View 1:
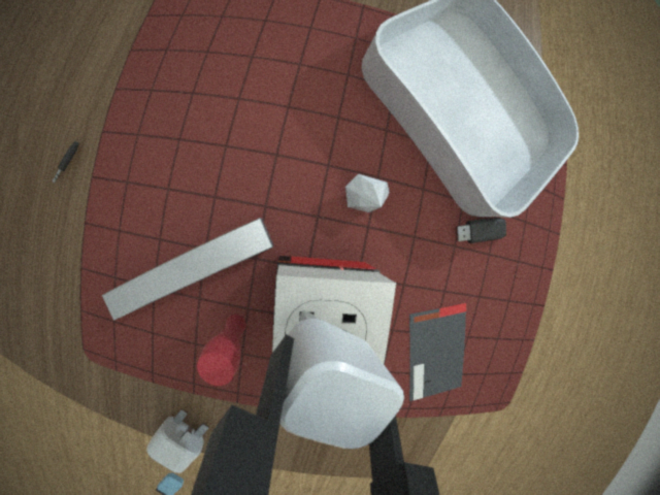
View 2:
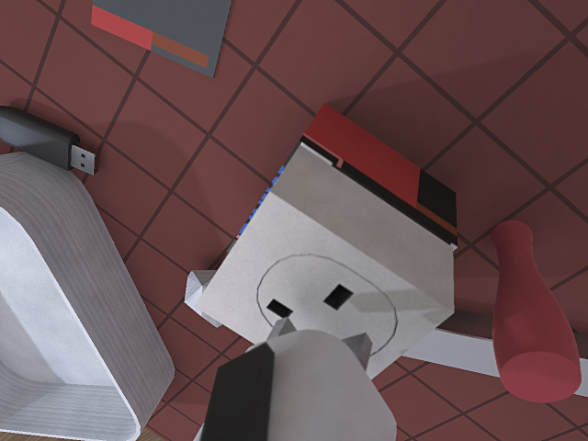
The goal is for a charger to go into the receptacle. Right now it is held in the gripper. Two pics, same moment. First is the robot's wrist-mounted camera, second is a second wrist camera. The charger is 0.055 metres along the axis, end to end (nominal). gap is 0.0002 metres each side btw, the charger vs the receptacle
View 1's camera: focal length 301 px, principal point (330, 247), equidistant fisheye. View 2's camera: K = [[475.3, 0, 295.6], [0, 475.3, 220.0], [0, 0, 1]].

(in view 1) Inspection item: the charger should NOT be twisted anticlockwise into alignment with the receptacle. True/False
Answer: False
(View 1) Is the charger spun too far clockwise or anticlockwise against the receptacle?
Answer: clockwise
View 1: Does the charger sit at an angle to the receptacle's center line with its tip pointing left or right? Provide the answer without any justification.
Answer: left
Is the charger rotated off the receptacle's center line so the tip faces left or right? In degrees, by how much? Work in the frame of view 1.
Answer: 3 deg left
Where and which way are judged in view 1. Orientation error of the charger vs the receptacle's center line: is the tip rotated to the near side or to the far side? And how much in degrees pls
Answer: 4 deg to the near side
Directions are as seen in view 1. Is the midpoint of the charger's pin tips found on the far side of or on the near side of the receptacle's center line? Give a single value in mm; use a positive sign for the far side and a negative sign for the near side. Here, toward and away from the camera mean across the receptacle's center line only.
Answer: -2.4
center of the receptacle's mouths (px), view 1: (326, 334)
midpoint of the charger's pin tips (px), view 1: (316, 341)
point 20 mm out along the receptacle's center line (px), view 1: (331, 351)
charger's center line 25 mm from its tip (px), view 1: (326, 367)
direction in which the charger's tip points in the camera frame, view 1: [-0.21, -0.15, 0.97]
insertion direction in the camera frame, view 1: [-0.13, -0.10, 0.99]
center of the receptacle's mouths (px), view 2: (324, 311)
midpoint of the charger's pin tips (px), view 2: (334, 346)
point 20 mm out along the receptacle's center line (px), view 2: (309, 361)
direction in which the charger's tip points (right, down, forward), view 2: [0.30, -0.44, 0.85]
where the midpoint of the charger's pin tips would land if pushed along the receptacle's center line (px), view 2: (340, 322)
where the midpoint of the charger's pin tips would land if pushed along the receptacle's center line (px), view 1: (314, 333)
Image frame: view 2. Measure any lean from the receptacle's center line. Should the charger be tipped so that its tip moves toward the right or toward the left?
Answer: Its tip should move toward the left.
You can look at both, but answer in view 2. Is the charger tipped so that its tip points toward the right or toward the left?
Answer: Its tip points toward the right.
